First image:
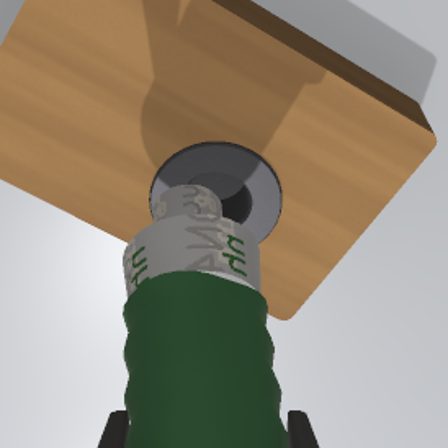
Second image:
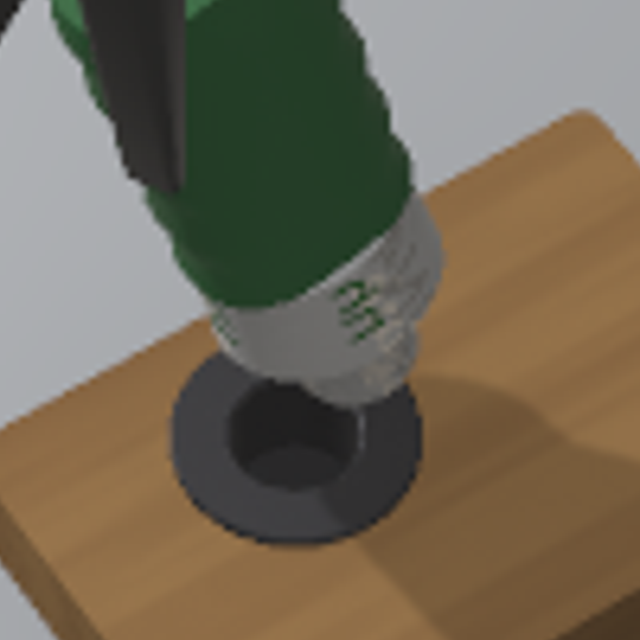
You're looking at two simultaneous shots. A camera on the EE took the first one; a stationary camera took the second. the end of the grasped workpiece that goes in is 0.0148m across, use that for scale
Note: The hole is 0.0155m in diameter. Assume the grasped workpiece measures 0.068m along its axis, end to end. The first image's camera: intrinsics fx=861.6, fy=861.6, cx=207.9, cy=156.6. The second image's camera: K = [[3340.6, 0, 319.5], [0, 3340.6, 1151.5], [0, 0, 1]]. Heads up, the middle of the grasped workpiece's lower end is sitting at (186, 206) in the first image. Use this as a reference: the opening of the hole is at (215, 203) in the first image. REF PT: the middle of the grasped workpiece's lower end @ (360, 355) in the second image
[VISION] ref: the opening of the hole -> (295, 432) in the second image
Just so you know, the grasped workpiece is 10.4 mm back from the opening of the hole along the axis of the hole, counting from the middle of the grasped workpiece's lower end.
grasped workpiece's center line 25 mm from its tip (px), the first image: (195, 302)
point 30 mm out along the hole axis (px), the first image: (217, 281)
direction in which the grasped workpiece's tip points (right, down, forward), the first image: [-0.08, -0.70, 0.71]
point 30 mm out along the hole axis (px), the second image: (296, 277)
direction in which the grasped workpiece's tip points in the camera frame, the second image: [0.29, 0.40, 0.87]
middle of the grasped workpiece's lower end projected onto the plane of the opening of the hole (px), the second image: (358, 407)
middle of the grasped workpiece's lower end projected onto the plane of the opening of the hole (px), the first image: (187, 182)
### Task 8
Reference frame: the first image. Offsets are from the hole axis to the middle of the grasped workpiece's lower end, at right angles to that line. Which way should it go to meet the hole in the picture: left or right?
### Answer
Right
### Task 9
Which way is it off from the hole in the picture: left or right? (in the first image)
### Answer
Left
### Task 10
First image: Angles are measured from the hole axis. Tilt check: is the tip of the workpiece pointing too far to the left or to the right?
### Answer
left
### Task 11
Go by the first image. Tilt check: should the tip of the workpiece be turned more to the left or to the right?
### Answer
right
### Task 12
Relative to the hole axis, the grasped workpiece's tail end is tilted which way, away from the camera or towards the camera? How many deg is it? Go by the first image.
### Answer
away, 17 degrees
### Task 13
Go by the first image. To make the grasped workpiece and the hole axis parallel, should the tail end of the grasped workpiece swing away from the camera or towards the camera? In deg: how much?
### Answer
towards, 17 degrees
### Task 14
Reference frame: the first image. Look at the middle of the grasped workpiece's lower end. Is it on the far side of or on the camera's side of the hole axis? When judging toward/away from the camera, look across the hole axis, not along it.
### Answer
camera's side
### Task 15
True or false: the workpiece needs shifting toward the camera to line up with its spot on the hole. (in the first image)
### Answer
False
